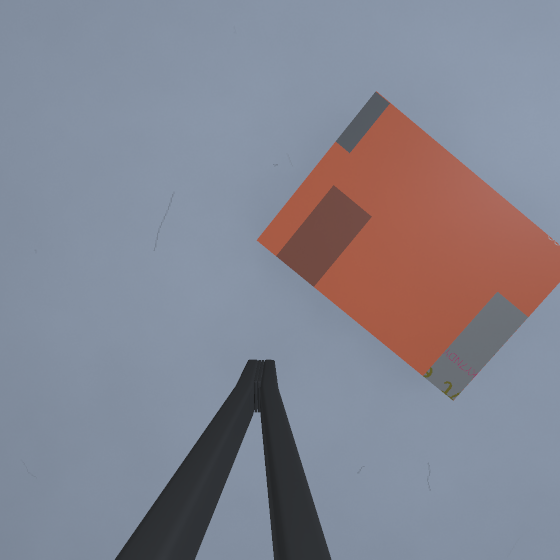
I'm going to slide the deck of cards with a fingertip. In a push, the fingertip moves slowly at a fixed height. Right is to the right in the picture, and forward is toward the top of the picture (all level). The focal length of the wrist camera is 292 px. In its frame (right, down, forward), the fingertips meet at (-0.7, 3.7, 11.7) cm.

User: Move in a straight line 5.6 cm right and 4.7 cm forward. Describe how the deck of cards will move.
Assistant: It slides along with almost no turn.

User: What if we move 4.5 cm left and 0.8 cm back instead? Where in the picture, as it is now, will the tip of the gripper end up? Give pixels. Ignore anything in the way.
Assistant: (150, 391)

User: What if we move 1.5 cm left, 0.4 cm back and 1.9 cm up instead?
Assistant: (213, 405)

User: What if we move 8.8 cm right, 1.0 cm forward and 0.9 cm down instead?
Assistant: (472, 343)
